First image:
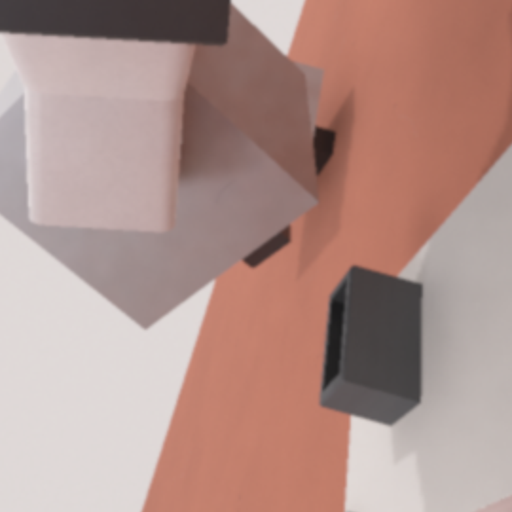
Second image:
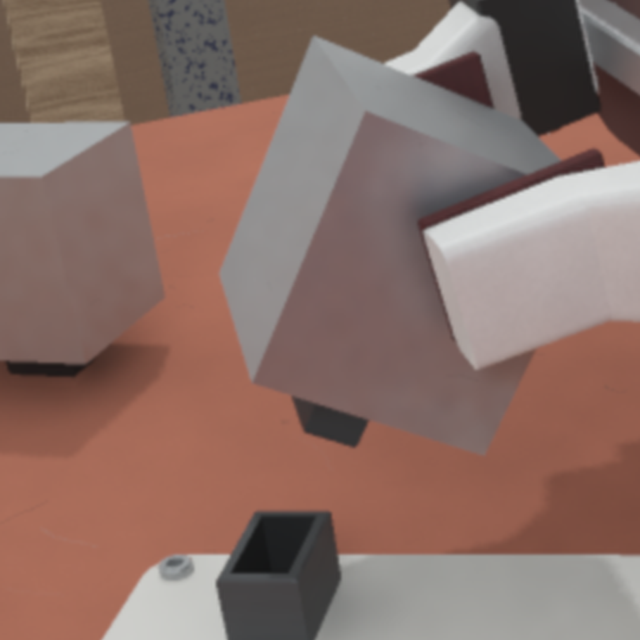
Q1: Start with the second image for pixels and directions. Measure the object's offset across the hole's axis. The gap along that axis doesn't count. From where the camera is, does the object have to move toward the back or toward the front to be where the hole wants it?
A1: front
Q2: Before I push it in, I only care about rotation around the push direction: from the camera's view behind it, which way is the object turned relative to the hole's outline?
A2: Counterclockwise
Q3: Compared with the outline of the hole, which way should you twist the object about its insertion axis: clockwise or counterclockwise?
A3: Twist it clockwise.
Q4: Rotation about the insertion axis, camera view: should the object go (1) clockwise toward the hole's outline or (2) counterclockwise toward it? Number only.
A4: 1
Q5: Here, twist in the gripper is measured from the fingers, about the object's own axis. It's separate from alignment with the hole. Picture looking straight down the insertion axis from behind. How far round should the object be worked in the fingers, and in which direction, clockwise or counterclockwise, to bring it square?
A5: 7° counterclockwise
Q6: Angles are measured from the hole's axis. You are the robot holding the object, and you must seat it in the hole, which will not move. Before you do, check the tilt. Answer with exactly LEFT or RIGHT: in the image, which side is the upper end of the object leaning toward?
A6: RIGHT
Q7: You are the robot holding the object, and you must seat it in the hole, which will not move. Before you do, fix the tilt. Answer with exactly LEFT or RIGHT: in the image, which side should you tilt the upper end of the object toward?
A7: LEFT
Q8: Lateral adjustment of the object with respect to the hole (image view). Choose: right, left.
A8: Left
